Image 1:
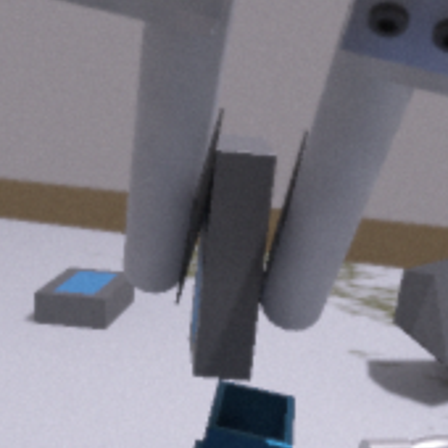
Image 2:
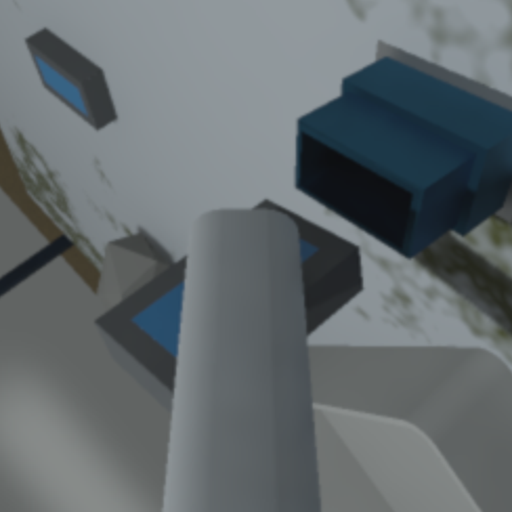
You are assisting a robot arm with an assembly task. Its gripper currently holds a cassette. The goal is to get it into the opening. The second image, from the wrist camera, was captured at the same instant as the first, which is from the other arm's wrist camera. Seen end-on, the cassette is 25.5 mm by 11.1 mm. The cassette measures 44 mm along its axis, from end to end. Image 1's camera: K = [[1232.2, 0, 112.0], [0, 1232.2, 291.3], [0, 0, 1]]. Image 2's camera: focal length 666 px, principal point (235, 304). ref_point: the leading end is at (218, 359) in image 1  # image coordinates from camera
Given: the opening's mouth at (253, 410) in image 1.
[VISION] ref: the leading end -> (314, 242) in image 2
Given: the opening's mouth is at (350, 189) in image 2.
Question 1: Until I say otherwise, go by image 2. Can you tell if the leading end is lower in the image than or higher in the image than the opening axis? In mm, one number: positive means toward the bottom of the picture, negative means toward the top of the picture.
4.8
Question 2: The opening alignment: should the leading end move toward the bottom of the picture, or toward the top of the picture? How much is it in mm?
4.8 mm up
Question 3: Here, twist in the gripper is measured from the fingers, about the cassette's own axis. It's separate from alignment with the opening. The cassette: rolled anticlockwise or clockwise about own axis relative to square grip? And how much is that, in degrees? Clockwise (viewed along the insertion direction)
8° anticlockwise
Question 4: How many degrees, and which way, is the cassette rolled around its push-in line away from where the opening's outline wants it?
8° counterclockwise.
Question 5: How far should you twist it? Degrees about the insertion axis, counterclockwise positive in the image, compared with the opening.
-8
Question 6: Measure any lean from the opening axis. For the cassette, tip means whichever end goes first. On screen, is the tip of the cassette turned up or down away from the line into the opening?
up
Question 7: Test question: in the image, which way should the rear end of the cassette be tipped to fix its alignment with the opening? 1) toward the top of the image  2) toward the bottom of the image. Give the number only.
1
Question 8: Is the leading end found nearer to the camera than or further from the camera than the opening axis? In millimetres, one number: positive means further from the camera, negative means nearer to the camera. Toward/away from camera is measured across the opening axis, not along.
7.9
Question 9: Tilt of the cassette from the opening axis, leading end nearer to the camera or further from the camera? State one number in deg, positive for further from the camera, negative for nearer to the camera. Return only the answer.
-4
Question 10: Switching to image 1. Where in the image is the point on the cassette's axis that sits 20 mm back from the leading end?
(228, 263)
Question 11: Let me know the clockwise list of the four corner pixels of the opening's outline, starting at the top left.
(226, 382), (287, 396), (284, 441), (215, 425)
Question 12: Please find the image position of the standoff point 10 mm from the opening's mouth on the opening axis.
(264, 364)
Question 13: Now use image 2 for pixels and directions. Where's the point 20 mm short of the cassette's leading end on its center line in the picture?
(240, 298)
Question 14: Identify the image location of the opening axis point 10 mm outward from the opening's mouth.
(314, 212)
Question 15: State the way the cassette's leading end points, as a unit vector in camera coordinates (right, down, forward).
[0.74, -0.57, 0.35]
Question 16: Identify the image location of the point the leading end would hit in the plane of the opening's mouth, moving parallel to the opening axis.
(343, 222)
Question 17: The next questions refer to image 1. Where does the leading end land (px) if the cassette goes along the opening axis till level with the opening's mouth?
(209, 398)
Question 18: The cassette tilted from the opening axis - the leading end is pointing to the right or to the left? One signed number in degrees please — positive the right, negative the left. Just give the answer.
6
